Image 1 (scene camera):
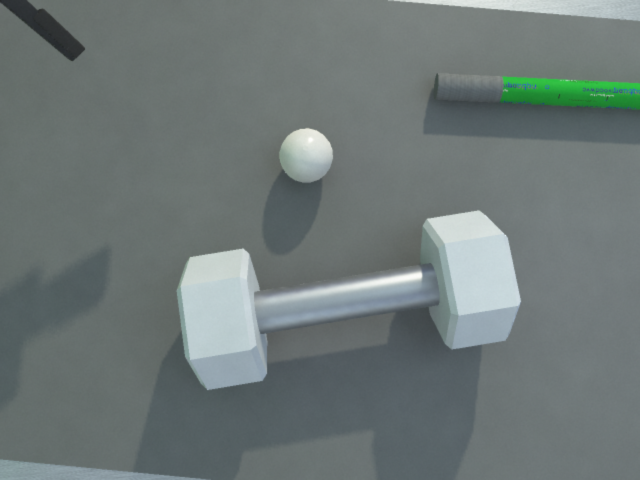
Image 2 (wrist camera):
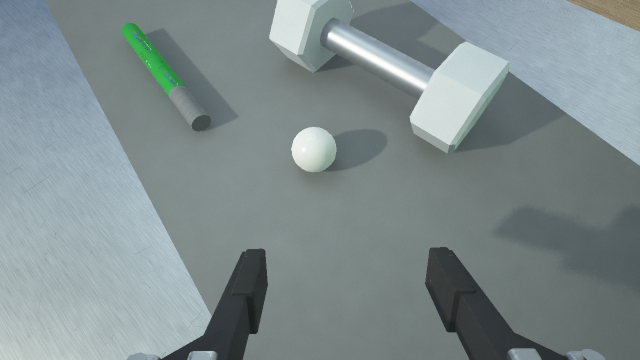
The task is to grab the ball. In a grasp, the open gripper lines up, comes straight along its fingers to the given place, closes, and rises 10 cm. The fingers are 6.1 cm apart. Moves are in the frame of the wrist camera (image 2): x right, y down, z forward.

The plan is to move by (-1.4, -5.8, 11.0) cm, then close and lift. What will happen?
It's held firmly, and lifts cleanly.
